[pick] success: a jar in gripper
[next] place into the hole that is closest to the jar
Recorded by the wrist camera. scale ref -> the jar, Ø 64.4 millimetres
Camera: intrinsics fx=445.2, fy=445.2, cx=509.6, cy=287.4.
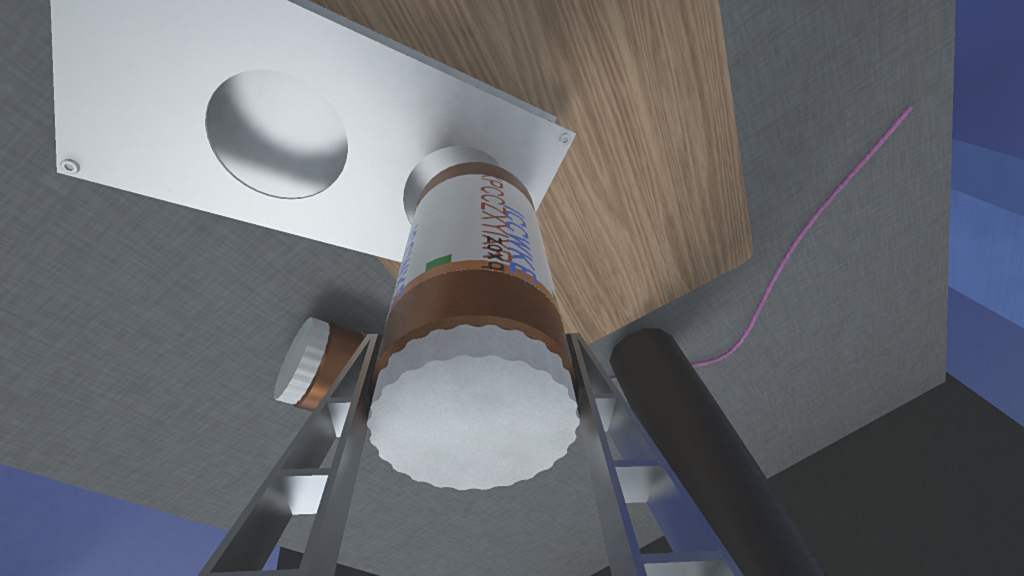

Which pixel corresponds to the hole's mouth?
(458, 200)
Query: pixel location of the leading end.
(476, 218)
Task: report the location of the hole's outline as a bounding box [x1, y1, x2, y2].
[403, 146, 511, 247]
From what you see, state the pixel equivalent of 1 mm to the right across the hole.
1.7
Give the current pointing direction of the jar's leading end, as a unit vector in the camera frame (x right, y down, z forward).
[-0.06, -0.58, 0.82]
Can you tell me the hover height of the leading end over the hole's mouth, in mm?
33.0 mm
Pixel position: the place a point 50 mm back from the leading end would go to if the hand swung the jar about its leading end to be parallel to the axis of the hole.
(494, 267)
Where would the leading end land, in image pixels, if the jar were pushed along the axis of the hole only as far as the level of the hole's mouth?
(467, 194)
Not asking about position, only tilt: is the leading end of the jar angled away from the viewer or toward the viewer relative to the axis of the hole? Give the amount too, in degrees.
Away, 3°
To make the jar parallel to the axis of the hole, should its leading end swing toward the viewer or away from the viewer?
Toward
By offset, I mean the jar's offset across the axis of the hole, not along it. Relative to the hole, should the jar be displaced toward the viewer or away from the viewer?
Away from the viewer
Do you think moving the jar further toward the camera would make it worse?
Yes
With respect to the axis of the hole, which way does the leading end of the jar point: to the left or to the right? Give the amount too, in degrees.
Right, 9°
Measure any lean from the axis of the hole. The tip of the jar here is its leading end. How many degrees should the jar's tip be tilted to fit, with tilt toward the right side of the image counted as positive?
-9°
